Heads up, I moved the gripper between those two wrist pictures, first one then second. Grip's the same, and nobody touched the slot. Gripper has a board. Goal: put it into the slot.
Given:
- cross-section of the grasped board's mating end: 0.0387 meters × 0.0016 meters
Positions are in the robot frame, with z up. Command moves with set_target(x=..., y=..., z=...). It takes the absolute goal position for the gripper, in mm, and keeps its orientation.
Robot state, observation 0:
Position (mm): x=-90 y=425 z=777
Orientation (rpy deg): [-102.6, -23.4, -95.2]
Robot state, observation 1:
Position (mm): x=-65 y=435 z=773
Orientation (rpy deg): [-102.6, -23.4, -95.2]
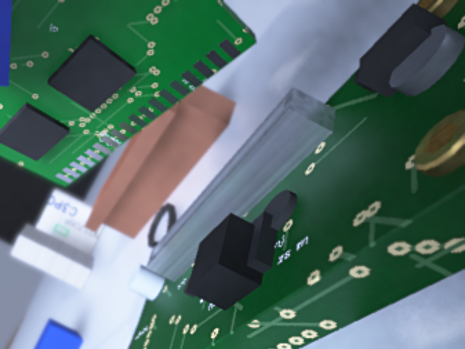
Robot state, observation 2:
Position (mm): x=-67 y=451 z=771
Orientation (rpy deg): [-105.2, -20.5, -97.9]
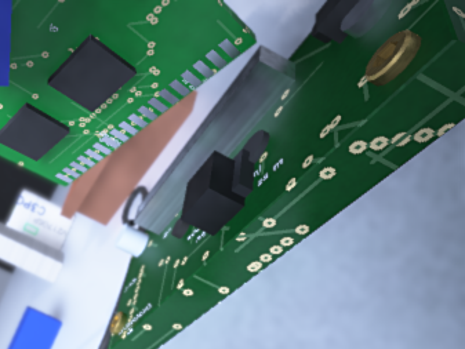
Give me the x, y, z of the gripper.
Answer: x=-67 y=451 z=771
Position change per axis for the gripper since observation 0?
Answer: x=23 y=26 z=-6
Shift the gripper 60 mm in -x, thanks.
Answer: set_target(x=-127, y=451, z=771)
